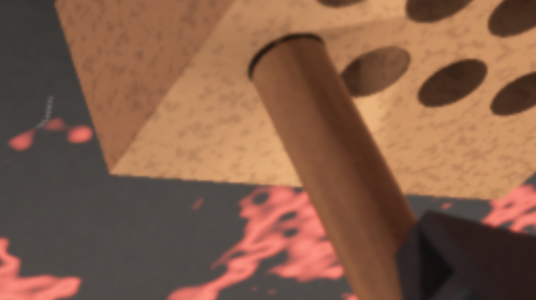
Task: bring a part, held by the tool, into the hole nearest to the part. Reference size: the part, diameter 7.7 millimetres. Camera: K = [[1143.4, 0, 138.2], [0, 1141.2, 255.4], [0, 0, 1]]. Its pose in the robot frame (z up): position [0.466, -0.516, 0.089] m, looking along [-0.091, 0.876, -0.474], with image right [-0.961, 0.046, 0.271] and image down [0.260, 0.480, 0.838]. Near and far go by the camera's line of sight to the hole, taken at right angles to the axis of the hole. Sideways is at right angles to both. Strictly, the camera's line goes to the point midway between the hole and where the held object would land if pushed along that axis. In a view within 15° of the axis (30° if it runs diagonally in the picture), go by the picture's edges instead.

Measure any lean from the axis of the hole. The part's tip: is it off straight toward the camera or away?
Away, by 2.8°.
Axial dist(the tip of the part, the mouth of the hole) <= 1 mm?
yes
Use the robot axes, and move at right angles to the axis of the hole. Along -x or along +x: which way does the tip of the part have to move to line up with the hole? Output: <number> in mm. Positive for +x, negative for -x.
0.0
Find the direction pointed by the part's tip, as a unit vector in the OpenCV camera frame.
[-0.29, -0.80, 0.52]
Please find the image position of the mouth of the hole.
(286, 60)
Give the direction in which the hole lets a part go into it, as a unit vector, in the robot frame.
[0.00, 0.00, -1.00]
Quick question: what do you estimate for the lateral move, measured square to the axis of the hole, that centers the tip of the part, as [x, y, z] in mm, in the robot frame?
[0.0, 0.0, 0.0]
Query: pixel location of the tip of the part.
(287, 63)
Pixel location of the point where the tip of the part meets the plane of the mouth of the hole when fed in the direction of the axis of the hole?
(286, 60)
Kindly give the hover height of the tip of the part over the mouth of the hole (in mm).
0.4
